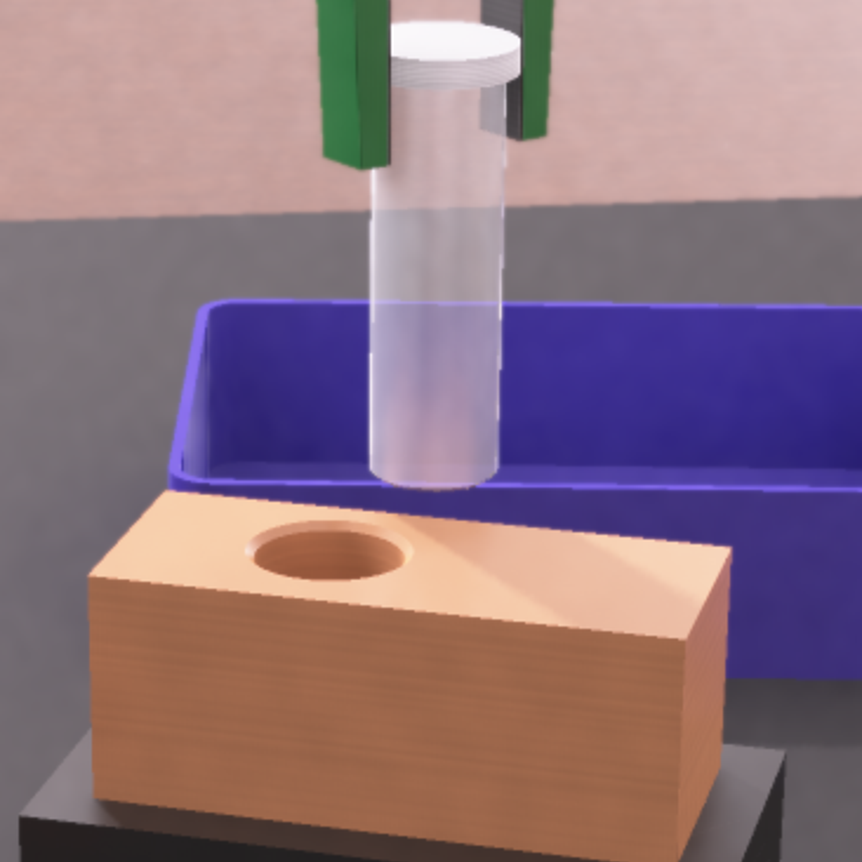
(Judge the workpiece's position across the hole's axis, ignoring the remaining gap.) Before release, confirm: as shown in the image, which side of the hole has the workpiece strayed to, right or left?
Right
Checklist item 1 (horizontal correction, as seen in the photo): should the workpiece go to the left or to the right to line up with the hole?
Left
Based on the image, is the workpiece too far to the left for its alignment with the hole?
No
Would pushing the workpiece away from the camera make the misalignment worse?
Yes
